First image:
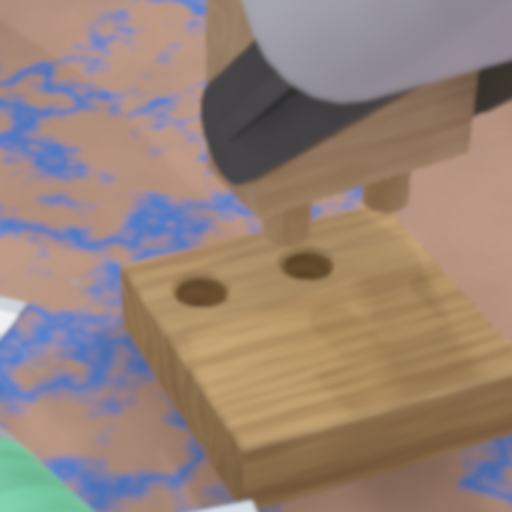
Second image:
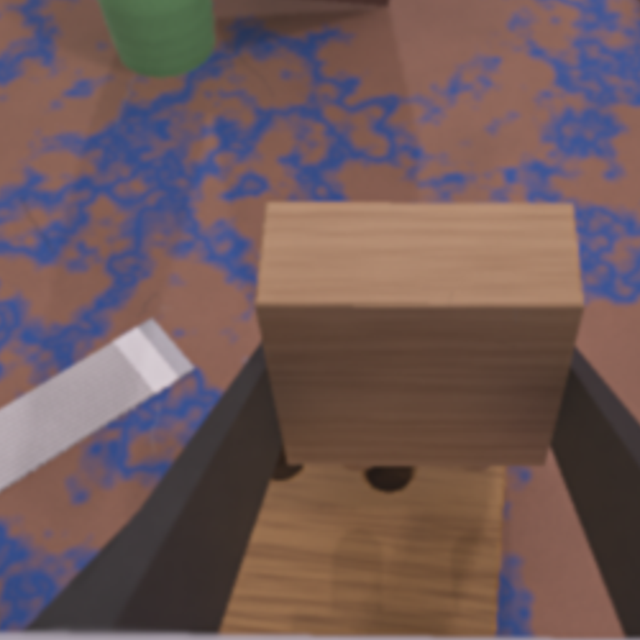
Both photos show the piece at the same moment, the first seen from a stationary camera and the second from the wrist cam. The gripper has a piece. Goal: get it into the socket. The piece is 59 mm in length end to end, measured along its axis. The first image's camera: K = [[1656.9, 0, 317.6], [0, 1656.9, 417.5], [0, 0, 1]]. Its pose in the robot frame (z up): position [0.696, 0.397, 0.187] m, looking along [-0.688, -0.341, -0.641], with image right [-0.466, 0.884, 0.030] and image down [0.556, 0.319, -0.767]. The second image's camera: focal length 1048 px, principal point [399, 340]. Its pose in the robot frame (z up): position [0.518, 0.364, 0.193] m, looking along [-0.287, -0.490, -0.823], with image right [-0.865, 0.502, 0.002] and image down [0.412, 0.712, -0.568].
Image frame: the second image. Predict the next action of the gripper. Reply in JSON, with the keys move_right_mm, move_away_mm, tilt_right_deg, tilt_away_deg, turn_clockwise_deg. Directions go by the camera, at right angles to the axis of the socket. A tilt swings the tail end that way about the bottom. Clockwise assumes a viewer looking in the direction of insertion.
{"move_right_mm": -15.3, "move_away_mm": 3.2, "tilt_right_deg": 0, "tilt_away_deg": 2, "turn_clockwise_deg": 6}
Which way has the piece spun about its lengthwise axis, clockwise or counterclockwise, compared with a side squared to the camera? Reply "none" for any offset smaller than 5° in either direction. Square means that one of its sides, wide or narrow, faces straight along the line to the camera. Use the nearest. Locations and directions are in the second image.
none
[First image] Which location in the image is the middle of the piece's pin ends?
[336, 216]
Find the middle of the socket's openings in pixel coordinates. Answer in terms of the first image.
[255, 275]
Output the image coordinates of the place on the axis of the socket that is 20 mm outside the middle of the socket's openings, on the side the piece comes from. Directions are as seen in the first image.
[256, 181]
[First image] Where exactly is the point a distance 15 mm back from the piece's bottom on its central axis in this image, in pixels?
[340, 145]
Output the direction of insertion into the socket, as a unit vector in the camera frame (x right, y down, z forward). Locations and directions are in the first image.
[-0.03, 0.77, 0.64]
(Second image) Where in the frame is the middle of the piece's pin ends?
[415, 451]
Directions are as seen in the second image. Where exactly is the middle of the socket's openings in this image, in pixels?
[334, 462]
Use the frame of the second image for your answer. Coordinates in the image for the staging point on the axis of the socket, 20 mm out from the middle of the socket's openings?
[328, 408]
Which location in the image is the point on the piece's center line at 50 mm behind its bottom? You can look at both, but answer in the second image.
[418, 290]
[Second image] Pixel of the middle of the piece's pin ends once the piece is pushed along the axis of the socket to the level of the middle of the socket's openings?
[414, 474]
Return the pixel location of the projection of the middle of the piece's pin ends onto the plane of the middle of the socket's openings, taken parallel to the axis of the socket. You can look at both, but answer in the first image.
[334, 258]
